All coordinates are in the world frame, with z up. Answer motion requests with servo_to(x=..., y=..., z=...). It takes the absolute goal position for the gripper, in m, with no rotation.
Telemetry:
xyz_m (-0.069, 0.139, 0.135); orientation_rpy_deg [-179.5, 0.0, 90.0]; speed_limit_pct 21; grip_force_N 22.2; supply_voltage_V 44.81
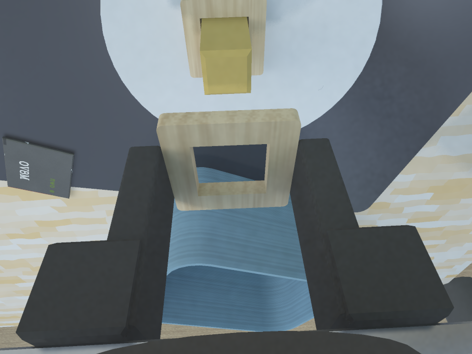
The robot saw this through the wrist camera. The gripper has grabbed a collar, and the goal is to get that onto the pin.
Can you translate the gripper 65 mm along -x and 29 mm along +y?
servo_to(x=-0.134, y=0.168, z=0.135)

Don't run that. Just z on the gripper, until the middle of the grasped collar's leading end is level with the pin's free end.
servo_to(x=-0.069, y=0.139, z=0.086)
